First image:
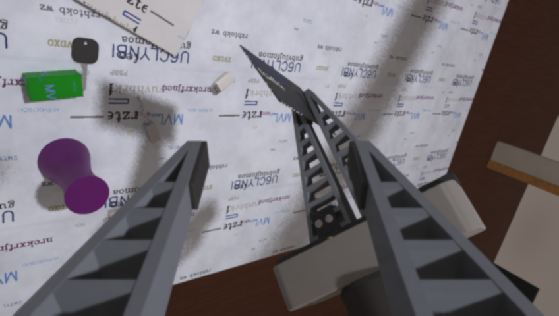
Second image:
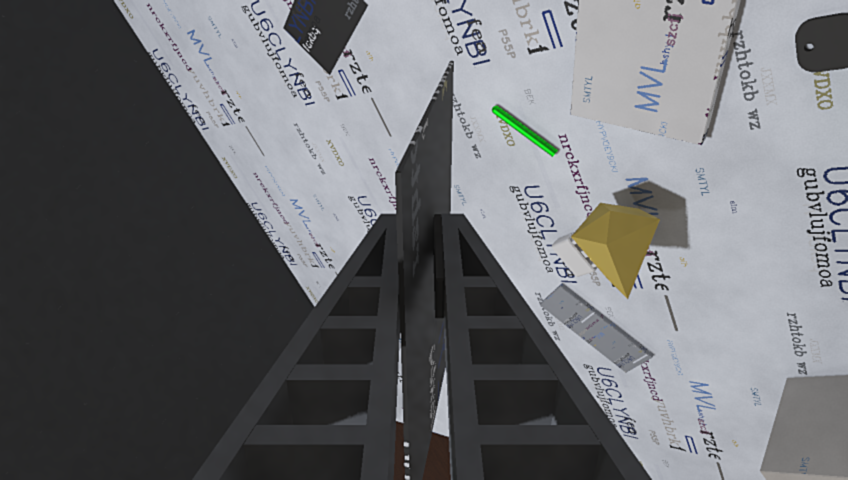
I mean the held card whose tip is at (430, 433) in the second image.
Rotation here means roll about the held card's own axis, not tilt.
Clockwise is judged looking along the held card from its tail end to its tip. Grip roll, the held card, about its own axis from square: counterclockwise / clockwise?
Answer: Clockwise
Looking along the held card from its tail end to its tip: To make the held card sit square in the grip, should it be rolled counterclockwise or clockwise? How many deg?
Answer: 10 degrees counterclockwise
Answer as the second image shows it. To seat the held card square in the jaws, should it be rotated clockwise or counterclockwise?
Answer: Counterclockwise
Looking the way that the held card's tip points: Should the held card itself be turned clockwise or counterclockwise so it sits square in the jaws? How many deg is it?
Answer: 10 degrees counterclockwise
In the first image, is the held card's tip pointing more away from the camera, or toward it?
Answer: Toward
